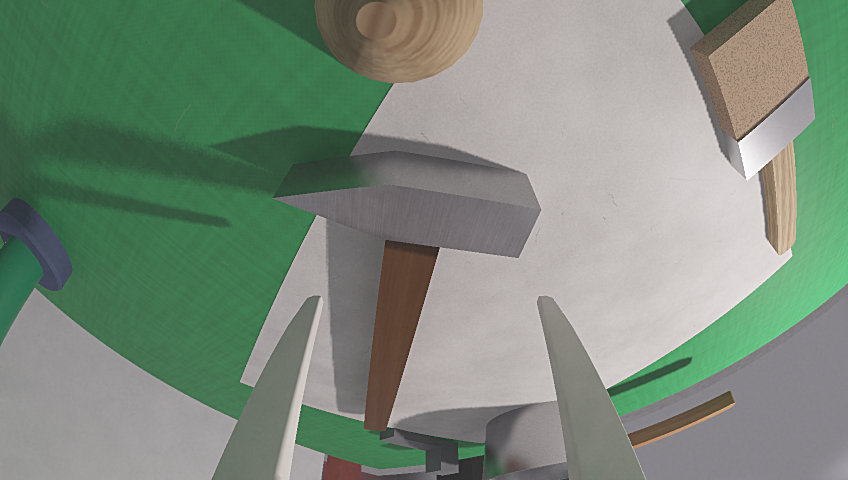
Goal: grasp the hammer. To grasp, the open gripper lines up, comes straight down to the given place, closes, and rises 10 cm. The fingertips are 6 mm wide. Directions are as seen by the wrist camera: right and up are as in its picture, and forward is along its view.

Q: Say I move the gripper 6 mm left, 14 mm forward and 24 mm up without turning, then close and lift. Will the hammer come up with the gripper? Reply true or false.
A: true
